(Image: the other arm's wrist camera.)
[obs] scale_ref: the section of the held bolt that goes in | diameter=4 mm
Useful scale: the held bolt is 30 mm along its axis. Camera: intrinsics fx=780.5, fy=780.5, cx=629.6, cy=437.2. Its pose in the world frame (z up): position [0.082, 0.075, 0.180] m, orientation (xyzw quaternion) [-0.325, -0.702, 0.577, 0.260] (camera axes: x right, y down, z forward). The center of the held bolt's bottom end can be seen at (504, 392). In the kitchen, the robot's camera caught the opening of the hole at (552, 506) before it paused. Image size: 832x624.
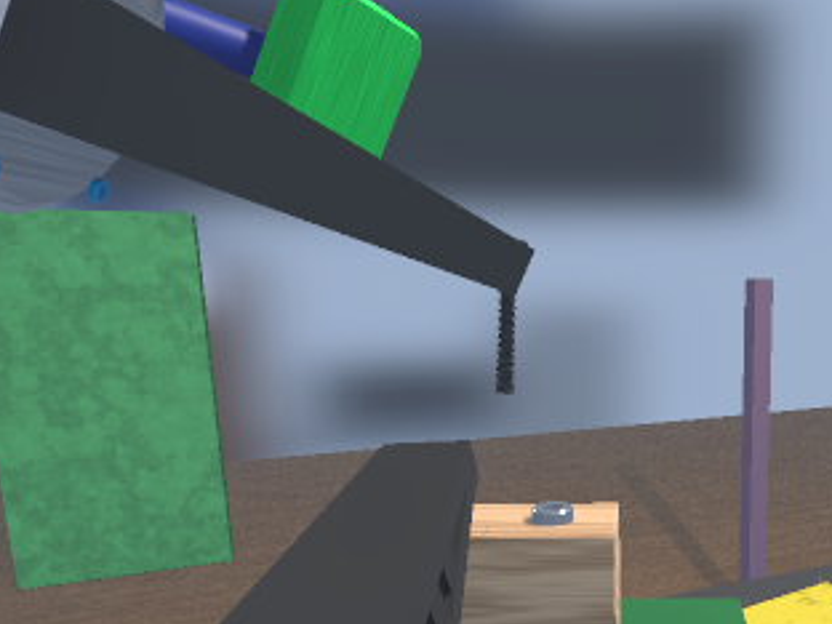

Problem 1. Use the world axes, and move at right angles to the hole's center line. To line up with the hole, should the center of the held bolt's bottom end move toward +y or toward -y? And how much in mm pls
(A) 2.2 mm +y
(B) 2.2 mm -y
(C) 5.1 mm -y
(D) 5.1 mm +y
A
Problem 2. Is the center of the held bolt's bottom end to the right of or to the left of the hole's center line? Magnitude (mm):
Left, 9.0 mm
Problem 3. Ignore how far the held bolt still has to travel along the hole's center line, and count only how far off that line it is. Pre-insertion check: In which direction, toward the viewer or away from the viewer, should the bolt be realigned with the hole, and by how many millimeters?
Away from the viewer, 5.0 mm
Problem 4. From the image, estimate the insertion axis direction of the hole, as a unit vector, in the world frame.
[0.00, 0.00, -1.00]
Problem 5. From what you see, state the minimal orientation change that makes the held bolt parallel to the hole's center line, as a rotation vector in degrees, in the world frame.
[2, 3, 0]
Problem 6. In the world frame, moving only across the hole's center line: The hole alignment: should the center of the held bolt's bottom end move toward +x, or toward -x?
-x
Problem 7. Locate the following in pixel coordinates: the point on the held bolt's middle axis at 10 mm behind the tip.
(506, 343)
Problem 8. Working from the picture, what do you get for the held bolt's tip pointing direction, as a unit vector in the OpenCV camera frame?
[-0.06, 0.98, 0.18]
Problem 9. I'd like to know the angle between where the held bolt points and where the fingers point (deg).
68°
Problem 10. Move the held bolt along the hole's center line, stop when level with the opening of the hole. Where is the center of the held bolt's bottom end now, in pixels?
(509, 515)
